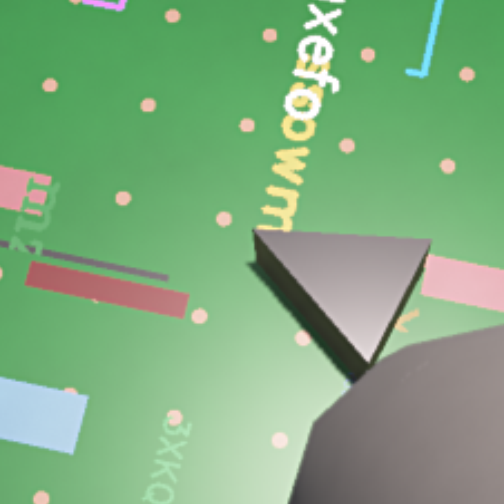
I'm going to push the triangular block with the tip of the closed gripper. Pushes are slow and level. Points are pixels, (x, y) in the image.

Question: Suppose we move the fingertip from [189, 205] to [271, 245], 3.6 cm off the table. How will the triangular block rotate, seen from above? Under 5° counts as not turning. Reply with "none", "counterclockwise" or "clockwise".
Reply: none
